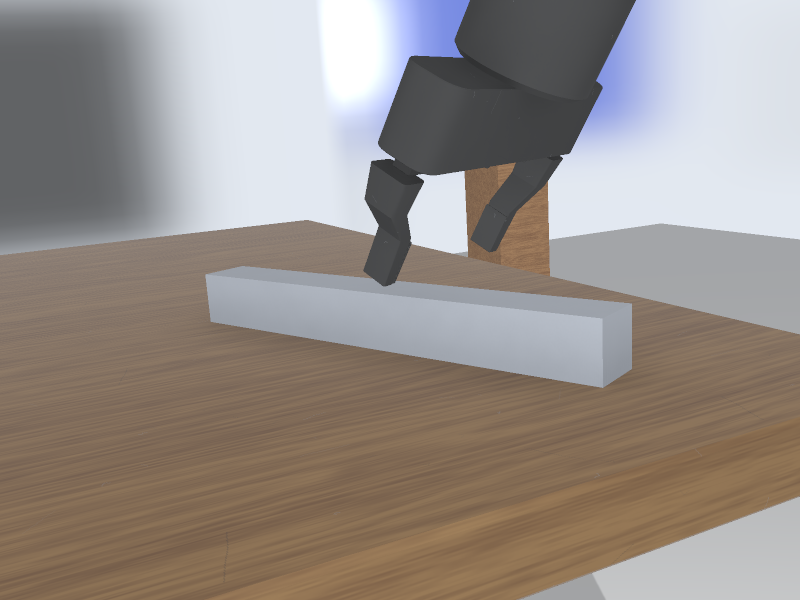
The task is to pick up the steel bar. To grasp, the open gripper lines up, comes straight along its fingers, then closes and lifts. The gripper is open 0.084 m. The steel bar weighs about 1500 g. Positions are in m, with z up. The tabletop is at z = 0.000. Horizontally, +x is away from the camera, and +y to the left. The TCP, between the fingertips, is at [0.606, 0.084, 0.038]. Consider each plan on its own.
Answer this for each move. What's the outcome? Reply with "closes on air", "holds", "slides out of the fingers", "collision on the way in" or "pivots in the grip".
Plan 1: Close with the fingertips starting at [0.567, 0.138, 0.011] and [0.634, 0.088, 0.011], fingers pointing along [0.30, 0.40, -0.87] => holds
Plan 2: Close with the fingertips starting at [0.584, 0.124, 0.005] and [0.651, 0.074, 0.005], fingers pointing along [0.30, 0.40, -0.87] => holds
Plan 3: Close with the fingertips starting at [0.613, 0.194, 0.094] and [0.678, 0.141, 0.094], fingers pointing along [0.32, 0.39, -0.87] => closes on air
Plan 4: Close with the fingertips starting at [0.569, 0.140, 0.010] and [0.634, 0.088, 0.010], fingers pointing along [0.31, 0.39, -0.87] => holds
